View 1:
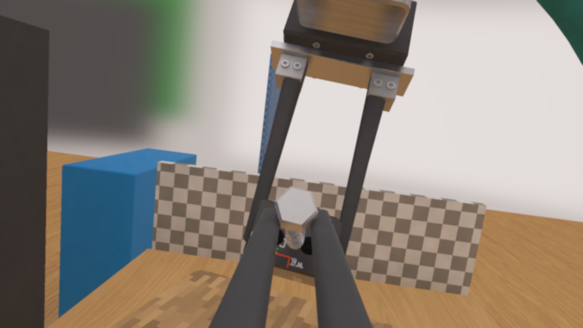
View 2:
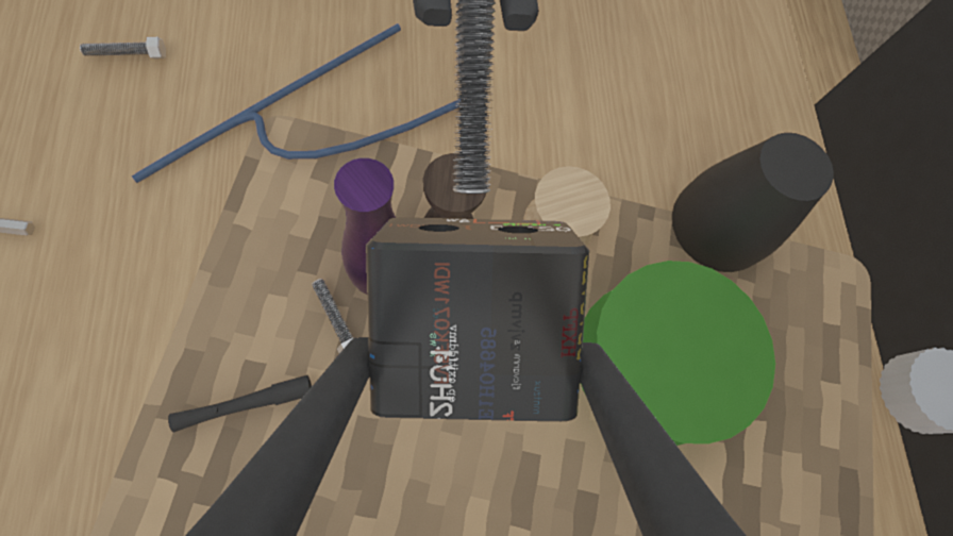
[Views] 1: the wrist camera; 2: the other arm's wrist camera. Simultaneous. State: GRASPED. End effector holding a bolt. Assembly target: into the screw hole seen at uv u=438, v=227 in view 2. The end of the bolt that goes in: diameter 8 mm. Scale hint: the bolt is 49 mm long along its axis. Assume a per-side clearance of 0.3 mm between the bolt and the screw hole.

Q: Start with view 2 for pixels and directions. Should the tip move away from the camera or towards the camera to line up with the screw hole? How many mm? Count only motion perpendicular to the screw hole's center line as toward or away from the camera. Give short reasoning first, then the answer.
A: Tip at [471, 191], screw hole at [438, 227]
Gap along the axis ≈ 7.7 mm
Pushed straight in, it lands at [471, 227]
Its miss has a component of 0.6 px away from the camera
Scale that way ≈ 0.87 px/mm
Offset = 0.6 / 0.87 = 0.7 mm
Final answer: Towards, 0.7 mm

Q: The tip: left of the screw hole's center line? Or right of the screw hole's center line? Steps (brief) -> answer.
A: Tip at [471, 191], screw hole at [438, 227]
Gap along the axis ≈ 7.7 mm
Pushed straight in, it lands at [471, 227]
Its miss has a component of 32.0 px right
Scale that way ≈ 4.76 px/mm
Offset = 32.0 / 4.76 = 6.7 mm
Final answer: Right

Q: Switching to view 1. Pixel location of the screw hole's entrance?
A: [309, 245]

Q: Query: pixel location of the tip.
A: [295, 240]

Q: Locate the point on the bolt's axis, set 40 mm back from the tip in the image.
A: [295, 214]

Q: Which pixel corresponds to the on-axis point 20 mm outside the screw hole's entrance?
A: [311, 235]

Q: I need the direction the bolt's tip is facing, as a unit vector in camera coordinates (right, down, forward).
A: [0.00, 0.42, 0.91]

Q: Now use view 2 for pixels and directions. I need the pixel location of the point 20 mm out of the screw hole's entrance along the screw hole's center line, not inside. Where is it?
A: [439, 129]

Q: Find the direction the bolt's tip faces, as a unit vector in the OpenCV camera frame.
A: [-0.02, 0.97, 0.25]

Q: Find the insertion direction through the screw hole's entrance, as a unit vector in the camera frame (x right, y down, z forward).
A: [-0.02, 0.97, 0.25]

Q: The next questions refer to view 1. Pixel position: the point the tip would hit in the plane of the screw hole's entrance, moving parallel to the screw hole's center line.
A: [294, 243]

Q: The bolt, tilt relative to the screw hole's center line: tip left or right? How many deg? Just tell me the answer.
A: 0°
